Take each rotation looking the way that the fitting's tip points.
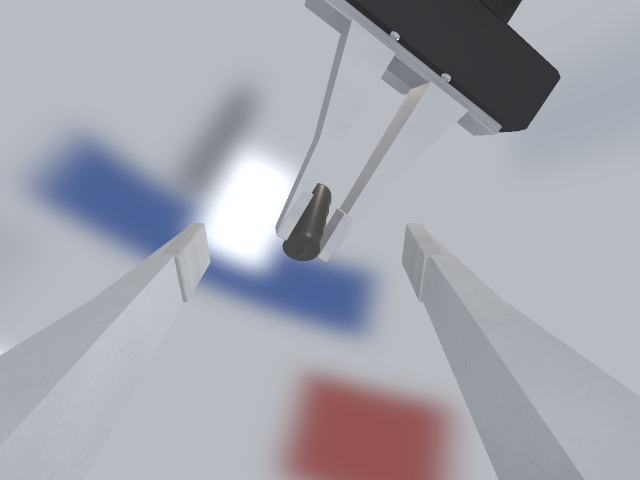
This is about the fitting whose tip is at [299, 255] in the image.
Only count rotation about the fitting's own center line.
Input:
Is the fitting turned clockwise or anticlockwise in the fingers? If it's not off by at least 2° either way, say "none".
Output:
Anticlockwise
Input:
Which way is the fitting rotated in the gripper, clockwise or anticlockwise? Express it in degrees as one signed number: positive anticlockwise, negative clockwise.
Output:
11
